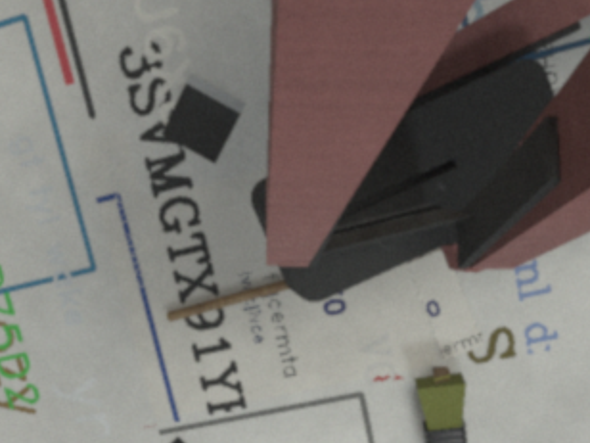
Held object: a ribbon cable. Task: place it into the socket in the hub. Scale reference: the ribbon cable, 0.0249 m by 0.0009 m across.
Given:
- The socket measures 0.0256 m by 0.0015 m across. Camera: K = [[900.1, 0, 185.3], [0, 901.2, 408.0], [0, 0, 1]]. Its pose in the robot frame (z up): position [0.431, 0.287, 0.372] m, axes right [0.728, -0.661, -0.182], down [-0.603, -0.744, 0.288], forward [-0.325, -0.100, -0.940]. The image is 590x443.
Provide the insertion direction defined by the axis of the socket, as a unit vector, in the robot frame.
[-0.19, 0.07, -0.98]

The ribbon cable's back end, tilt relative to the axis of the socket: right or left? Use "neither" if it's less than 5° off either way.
neither

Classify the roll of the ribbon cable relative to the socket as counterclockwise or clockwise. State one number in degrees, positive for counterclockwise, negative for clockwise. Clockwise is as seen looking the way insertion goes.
-10

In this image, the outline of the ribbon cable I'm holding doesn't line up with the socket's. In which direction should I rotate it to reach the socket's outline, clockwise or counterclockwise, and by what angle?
Counterclockwise, 10°.

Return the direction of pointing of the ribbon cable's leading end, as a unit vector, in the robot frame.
[-0.15, 0.11, -0.98]

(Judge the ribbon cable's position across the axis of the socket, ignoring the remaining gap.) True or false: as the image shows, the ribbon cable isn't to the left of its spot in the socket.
False

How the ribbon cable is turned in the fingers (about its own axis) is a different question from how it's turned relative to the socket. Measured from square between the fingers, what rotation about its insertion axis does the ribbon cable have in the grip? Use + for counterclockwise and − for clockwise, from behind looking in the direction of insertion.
15°

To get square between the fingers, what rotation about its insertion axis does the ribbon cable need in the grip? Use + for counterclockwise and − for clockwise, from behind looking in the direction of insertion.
-15°

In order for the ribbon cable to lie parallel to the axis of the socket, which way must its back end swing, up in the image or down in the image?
up

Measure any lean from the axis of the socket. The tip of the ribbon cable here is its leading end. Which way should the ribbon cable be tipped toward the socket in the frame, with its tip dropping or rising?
dropping

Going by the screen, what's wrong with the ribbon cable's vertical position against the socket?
It's low

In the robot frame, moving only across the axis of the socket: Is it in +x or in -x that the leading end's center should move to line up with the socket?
+x

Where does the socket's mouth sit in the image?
[389, 192]

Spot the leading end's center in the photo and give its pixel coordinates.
[360, 223]

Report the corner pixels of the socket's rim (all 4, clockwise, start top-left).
[322, 218], [453, 158], [456, 166], [325, 226]

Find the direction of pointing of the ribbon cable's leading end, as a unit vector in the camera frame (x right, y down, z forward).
[0.00, -0.27, 0.96]

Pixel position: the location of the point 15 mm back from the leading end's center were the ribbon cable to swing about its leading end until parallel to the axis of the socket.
[378, 225]

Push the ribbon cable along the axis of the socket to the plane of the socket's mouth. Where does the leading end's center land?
[360, 223]
